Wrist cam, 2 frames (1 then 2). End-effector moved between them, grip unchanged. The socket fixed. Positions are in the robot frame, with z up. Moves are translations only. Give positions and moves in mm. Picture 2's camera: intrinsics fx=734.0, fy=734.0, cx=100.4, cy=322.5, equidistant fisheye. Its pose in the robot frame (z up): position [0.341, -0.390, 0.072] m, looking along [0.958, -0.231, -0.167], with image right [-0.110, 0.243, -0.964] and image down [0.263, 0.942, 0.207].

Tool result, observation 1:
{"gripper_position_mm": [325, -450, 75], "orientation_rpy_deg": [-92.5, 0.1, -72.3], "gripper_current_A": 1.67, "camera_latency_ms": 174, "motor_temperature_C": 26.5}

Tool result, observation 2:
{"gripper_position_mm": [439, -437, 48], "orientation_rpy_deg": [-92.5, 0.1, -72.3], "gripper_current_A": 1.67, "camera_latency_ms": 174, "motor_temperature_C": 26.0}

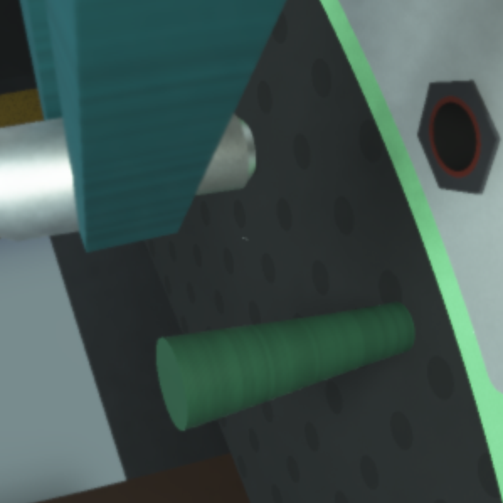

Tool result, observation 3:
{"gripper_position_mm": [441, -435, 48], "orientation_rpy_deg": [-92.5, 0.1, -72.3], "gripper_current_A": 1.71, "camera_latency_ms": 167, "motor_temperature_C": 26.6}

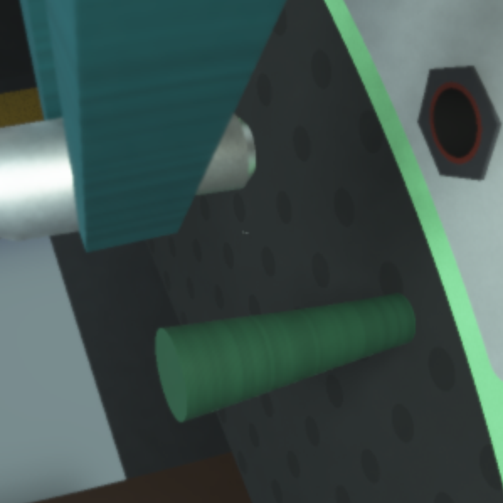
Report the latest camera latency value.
167 ms

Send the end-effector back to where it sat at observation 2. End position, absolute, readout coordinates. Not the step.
[439, -437, 48]

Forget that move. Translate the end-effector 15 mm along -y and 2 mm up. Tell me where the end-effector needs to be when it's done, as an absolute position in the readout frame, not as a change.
[441, -450, 50]
